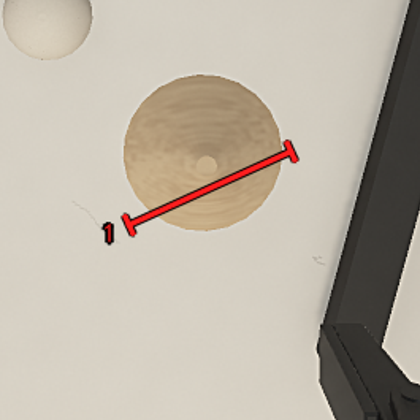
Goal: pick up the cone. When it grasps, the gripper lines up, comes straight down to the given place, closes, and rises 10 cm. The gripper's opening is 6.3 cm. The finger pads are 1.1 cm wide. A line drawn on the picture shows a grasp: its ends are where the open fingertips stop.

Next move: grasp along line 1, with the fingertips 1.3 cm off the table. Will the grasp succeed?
No.
